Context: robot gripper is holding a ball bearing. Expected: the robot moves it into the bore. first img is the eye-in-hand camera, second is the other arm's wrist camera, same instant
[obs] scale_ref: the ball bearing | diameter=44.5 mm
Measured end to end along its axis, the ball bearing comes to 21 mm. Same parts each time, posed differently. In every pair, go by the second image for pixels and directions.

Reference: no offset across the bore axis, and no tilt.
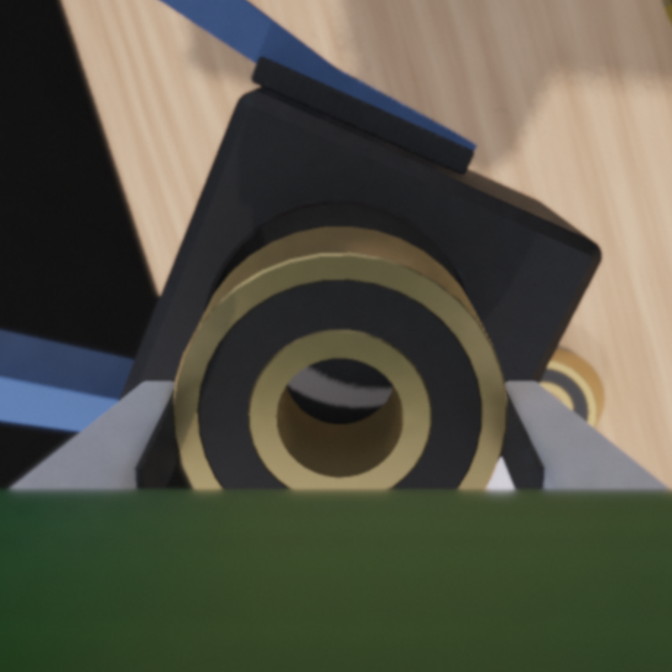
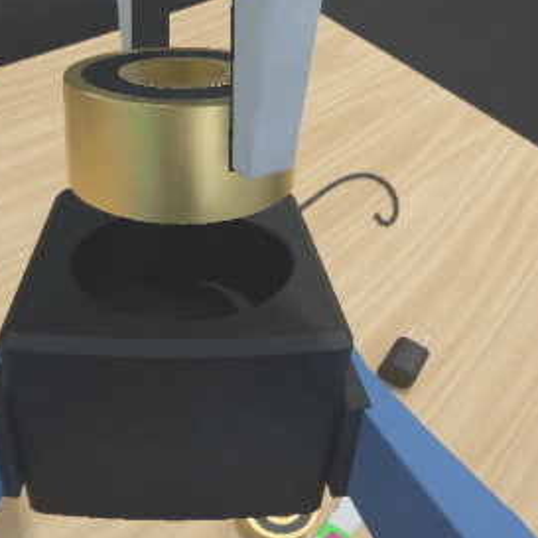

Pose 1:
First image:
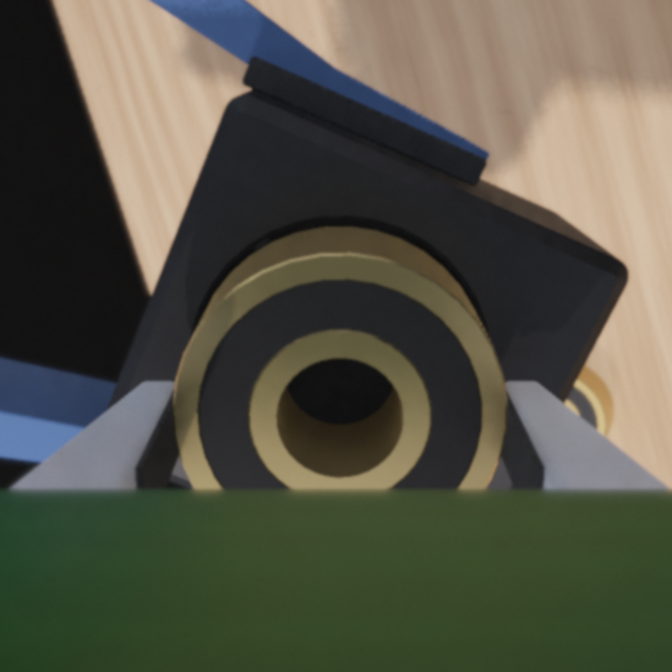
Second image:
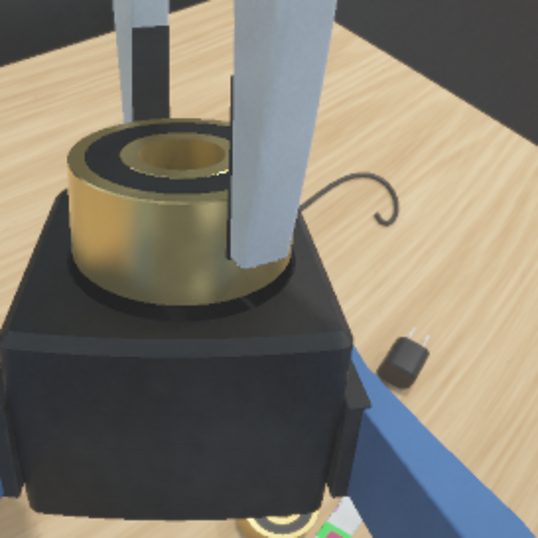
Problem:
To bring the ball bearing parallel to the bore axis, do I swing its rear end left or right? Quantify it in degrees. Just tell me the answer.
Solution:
0°
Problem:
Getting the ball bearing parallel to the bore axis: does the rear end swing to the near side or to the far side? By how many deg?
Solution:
0°
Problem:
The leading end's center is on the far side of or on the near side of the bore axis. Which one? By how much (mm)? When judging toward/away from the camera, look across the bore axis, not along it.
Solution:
0.0 mm

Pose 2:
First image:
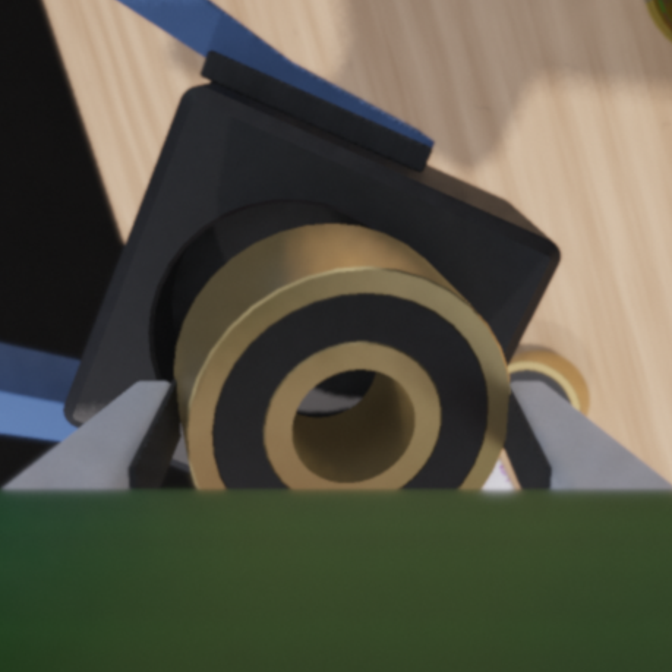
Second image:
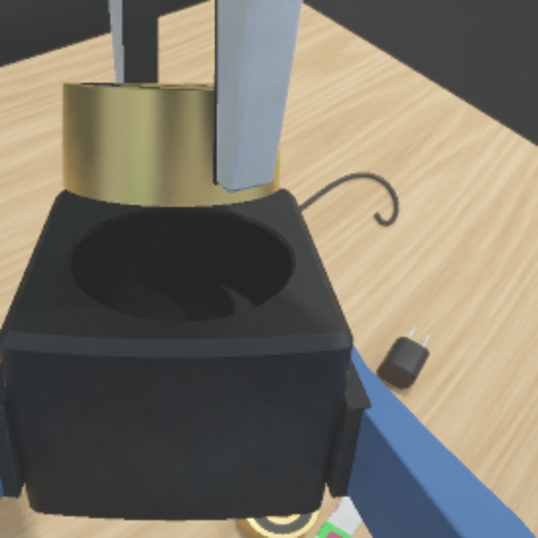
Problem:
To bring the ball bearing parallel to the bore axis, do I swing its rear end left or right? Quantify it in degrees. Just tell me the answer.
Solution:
Left, 1°
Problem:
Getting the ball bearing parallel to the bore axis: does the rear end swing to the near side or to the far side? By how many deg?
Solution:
Near side, 14°
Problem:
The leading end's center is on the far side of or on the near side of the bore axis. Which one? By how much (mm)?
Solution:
Far side, 5.1 mm

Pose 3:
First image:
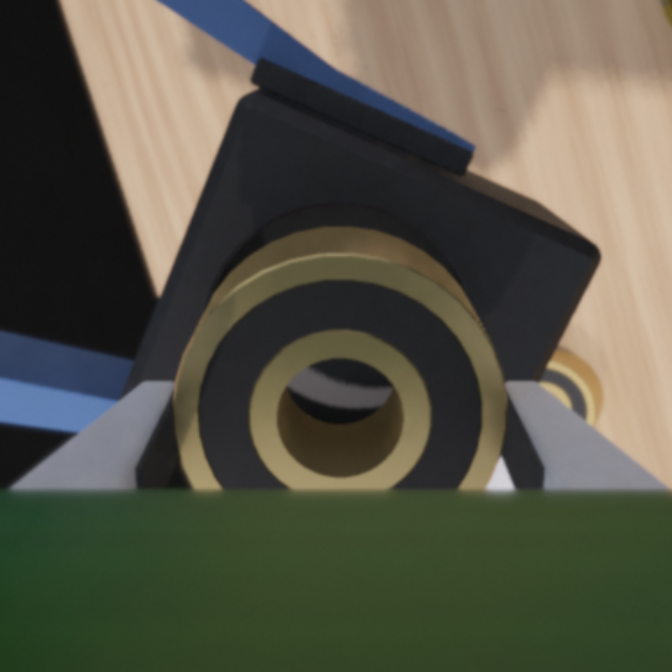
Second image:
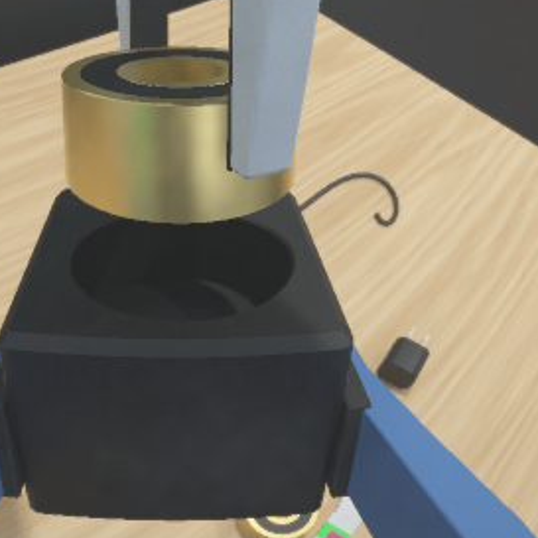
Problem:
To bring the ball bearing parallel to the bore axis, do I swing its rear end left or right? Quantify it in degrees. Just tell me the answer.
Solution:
0°
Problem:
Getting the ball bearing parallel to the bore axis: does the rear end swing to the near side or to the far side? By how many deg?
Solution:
0°
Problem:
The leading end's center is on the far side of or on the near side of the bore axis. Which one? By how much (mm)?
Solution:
Near side, 0.1 mm

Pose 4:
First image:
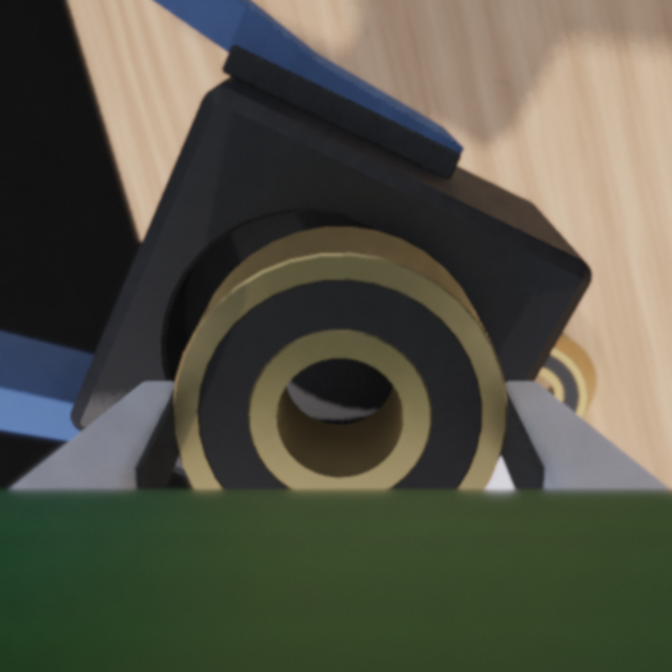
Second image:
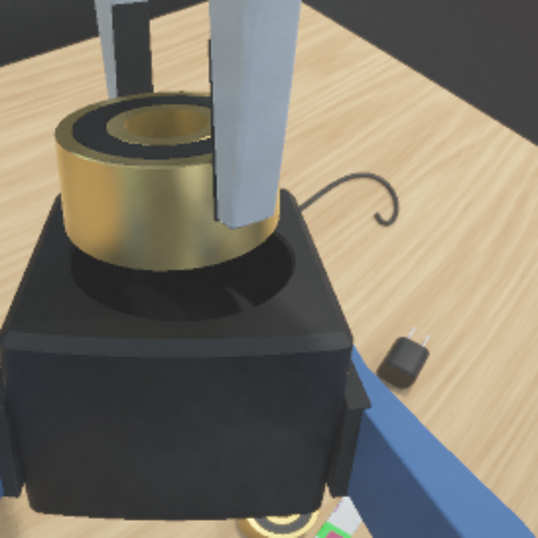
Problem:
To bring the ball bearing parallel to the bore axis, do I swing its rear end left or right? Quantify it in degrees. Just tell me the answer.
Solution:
Right, 3°
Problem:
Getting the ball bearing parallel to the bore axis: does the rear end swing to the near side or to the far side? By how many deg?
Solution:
Far side, 1°
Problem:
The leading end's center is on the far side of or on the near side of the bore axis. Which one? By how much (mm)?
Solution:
Far side, 4.7 mm

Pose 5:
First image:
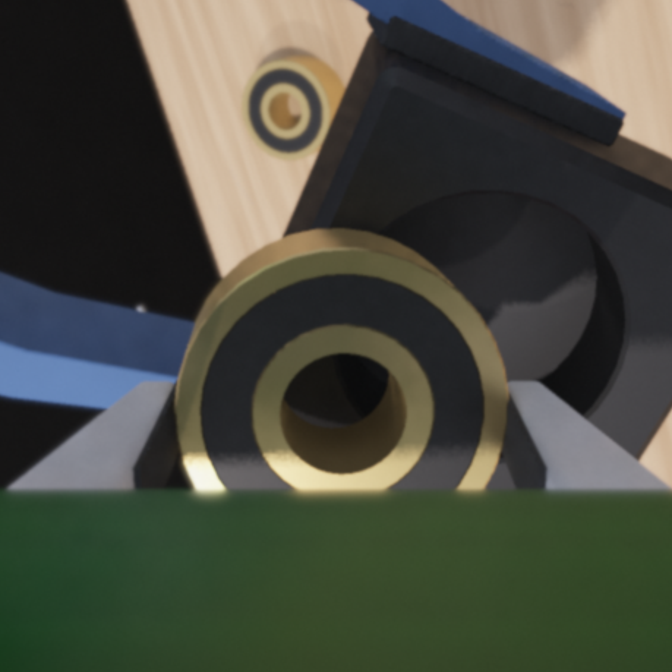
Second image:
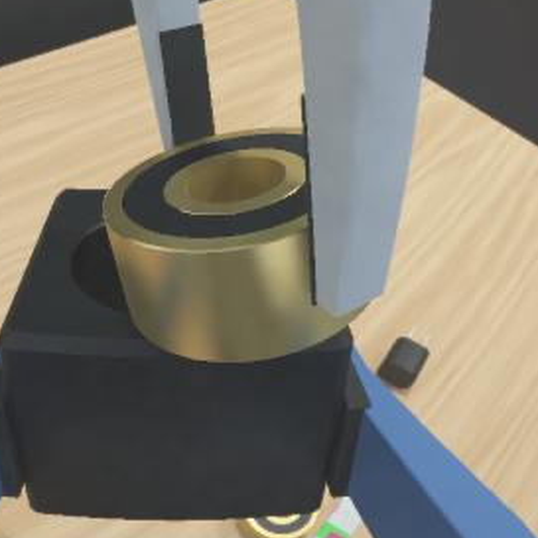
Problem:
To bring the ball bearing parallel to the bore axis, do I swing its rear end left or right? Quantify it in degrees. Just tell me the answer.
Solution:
Right, 11°
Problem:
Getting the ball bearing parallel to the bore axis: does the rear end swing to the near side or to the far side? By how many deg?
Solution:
Far side, 1°
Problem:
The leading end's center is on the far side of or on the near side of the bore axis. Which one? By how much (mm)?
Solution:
Near side, 18.5 mm
